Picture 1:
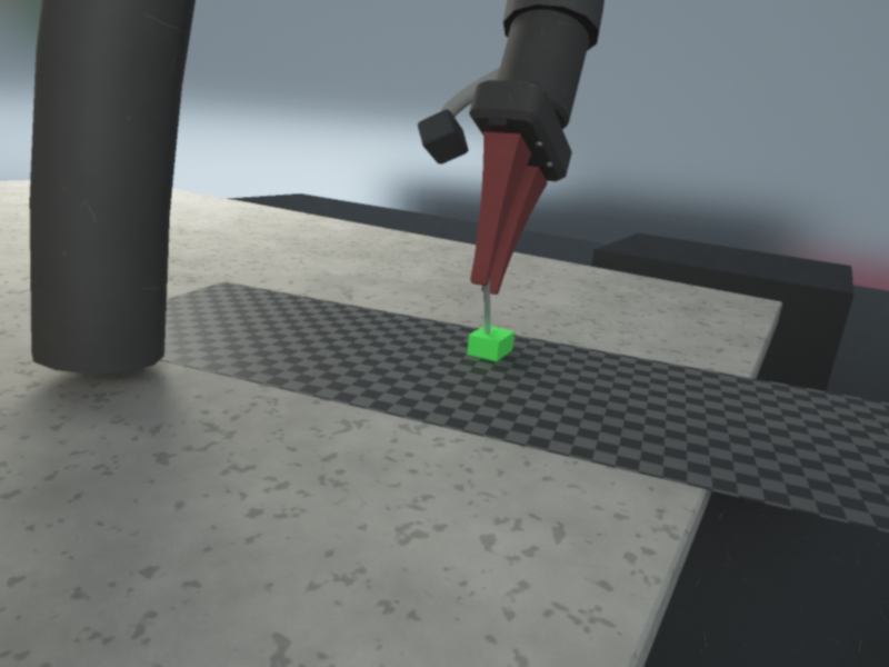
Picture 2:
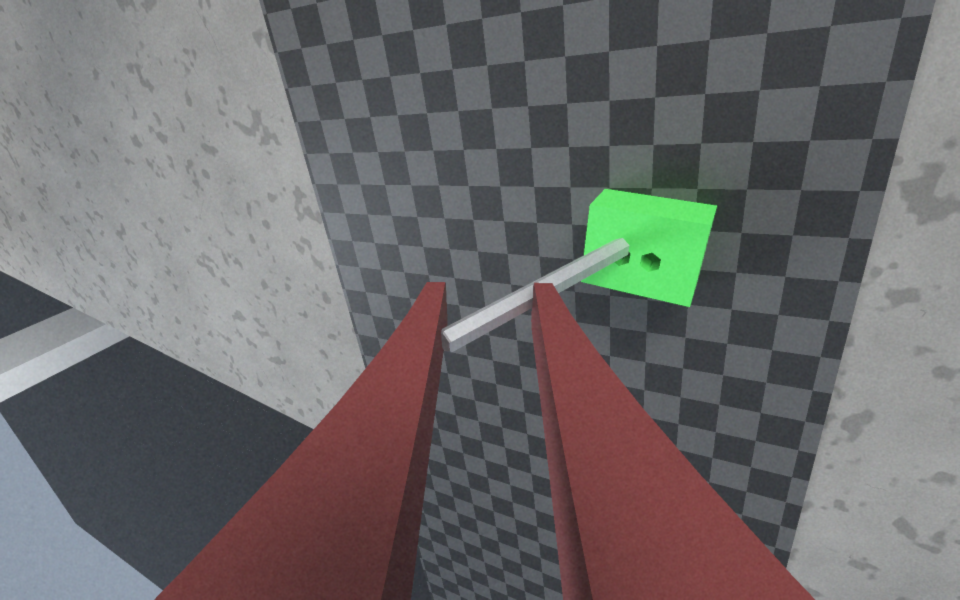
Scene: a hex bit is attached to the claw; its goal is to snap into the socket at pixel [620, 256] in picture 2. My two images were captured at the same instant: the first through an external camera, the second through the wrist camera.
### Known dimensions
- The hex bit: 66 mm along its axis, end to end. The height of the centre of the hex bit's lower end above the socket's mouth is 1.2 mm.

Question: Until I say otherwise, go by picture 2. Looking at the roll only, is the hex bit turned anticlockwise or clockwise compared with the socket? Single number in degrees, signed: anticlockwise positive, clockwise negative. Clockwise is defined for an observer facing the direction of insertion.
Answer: 0

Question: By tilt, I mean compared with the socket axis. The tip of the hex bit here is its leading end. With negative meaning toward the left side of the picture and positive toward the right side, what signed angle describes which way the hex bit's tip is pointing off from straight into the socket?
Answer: +23°

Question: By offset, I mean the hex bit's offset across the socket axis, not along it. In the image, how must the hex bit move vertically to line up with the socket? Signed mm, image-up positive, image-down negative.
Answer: -3.8 mm

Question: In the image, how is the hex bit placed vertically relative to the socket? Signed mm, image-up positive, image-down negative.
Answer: +3.8 mm
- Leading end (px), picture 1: (487, 332)
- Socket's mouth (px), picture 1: (491, 335)
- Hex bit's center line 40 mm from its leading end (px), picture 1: (486, 293)
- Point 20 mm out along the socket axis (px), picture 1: (493, 311)
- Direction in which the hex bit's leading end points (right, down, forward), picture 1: [0.05, 0.76, 0.64]
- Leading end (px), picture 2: (622, 246)
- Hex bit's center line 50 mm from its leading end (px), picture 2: (496, 313)
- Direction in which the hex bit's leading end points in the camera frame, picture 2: [0.76, -0.39, 0.52]
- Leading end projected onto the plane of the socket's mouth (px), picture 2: (623, 244)
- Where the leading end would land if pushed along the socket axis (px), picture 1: (486, 334)

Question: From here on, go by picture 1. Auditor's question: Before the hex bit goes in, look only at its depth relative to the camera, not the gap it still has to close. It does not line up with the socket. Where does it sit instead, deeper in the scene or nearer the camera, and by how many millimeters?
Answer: Deeper in the scene, 1.7 mm

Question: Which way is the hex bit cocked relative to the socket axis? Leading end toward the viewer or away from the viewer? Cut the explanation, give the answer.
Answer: Away

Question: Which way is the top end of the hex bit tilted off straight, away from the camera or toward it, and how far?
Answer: Toward the camera, 22 degrees

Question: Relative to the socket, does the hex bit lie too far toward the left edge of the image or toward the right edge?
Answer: It lies too far toward the left edge.

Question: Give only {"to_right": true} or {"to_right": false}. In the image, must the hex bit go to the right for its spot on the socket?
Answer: {"to_right": true}
